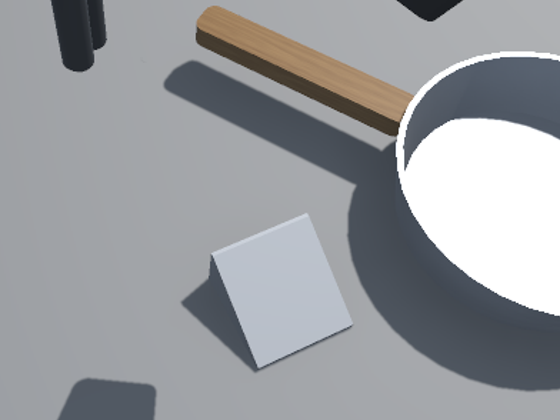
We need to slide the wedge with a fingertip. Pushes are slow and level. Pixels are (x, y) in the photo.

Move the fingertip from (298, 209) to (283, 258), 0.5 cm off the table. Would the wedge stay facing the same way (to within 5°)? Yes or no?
No
